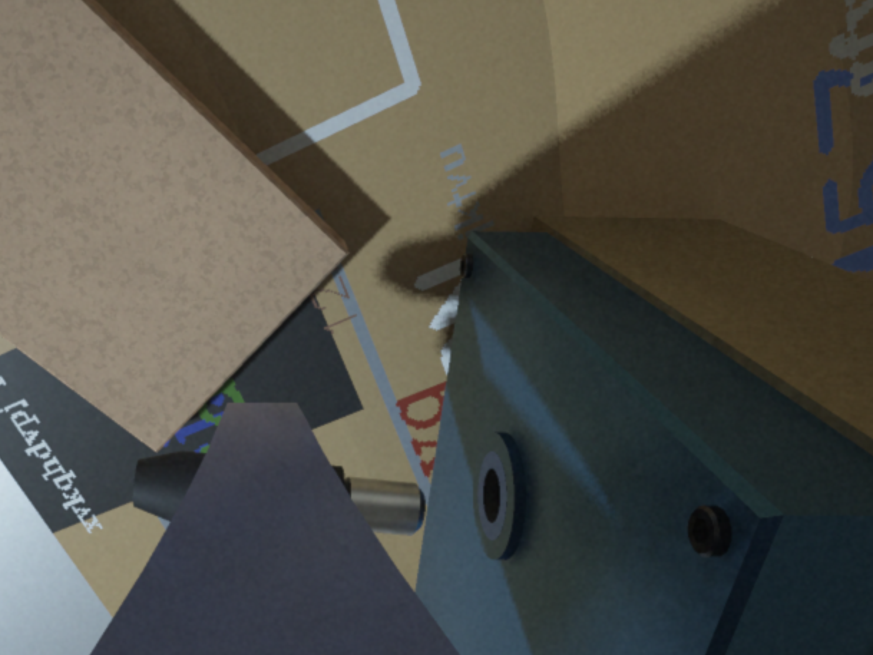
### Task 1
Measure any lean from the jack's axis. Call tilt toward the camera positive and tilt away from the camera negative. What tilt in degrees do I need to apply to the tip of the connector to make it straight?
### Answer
+3°
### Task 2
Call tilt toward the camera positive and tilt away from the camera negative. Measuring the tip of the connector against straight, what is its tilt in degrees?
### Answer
-3°
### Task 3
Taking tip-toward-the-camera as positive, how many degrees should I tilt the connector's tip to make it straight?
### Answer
3 degrees
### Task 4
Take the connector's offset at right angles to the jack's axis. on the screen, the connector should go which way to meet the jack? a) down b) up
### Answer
b
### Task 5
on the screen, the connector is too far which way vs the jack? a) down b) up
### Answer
a
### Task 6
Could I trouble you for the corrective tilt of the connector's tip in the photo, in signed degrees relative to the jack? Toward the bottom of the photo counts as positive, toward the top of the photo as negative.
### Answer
-5°
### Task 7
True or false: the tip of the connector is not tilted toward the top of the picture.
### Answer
True
